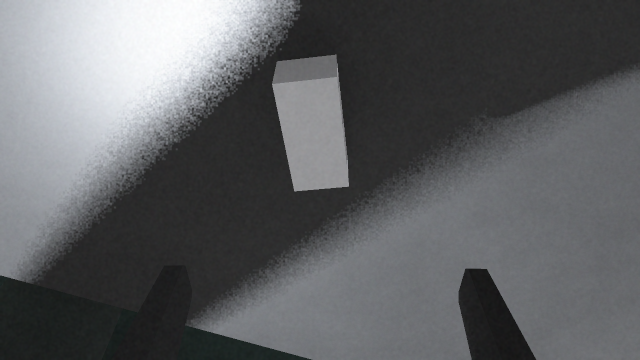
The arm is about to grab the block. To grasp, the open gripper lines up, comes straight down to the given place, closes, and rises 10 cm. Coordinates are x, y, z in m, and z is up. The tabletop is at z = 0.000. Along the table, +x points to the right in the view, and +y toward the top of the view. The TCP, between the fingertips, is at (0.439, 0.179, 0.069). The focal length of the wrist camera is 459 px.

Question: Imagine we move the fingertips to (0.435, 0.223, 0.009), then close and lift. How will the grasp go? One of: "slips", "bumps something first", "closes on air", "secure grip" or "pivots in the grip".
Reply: secure grip
